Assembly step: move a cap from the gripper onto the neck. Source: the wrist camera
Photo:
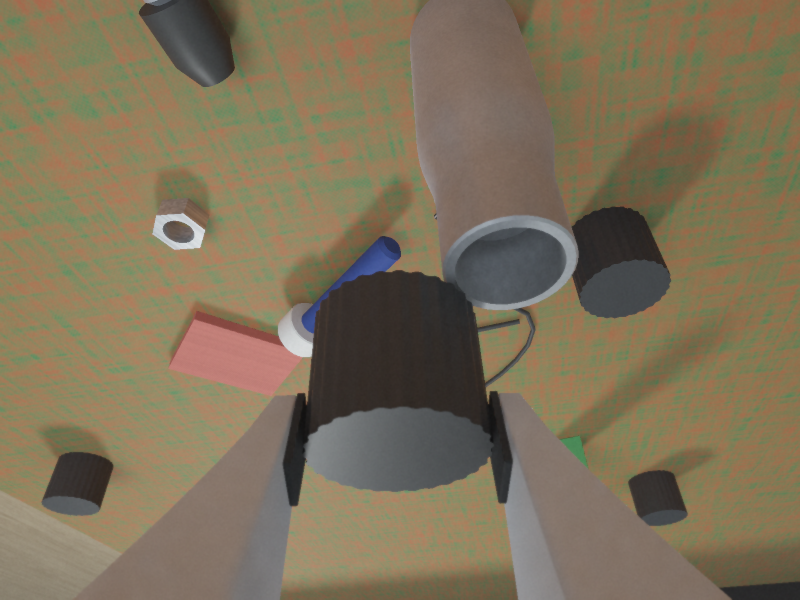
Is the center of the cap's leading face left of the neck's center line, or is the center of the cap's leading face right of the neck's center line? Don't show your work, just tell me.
left

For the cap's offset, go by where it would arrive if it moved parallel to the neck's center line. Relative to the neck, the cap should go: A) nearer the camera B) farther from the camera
A

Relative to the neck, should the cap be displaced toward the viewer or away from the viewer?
Toward the viewer

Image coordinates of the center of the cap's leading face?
(395,325)

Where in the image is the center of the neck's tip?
(510,268)

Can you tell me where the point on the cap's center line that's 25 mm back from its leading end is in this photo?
(398,443)

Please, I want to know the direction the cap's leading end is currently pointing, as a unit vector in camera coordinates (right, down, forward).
[-0.03, -0.76, 0.65]

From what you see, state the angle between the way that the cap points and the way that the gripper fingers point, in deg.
16.9 deg

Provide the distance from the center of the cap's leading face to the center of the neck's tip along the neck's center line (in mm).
1 mm

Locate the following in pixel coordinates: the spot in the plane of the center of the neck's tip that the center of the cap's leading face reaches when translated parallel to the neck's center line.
(395,319)

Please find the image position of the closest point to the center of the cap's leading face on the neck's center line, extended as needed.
(511,274)

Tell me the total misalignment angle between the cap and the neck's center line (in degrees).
0.0 deg
